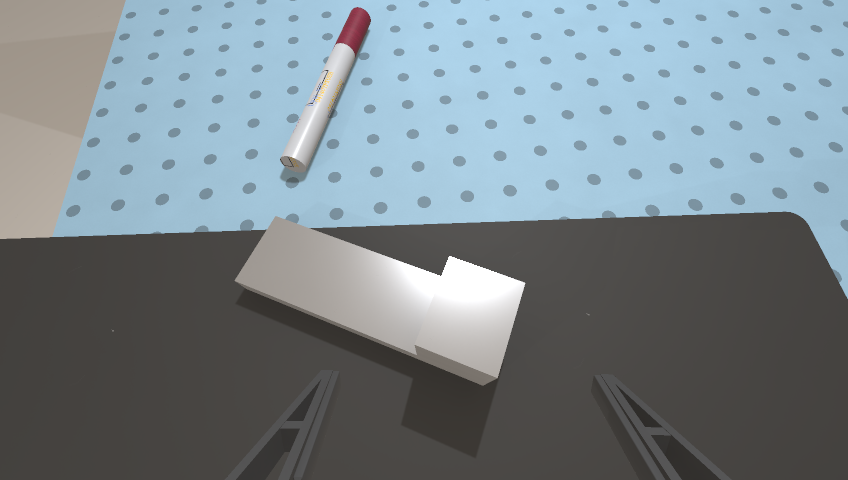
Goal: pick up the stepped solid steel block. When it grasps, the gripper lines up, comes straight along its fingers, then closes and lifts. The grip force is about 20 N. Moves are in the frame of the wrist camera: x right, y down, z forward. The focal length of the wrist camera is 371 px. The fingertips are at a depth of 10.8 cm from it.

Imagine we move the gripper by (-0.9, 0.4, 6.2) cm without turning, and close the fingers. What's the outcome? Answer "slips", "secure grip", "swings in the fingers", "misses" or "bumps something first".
swings in the fingers

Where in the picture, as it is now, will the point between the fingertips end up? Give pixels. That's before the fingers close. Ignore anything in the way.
(431, 338)
